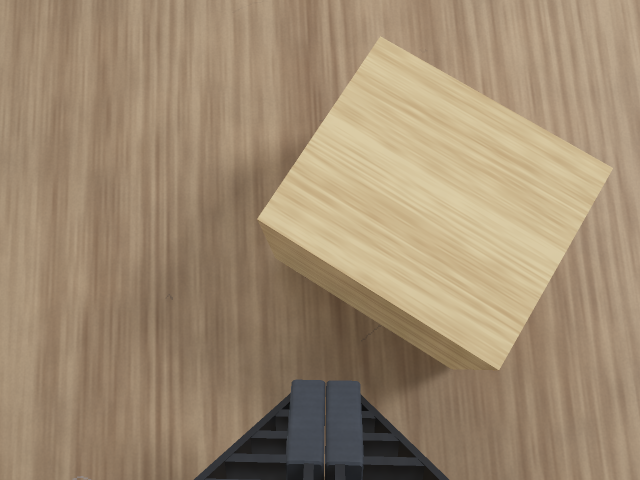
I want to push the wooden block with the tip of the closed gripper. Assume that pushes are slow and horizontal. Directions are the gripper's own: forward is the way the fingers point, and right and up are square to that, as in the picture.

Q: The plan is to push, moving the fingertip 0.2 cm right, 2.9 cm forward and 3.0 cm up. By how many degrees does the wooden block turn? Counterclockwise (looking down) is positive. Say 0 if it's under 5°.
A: -16

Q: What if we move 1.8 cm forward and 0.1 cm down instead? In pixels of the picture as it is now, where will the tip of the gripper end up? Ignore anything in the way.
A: (326, 345)

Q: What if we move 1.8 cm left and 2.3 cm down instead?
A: (259, 451)

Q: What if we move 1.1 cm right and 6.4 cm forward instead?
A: (360, 252)

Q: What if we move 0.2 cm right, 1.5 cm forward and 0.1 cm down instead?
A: (335, 353)

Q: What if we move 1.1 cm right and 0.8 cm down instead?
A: (368, 415)
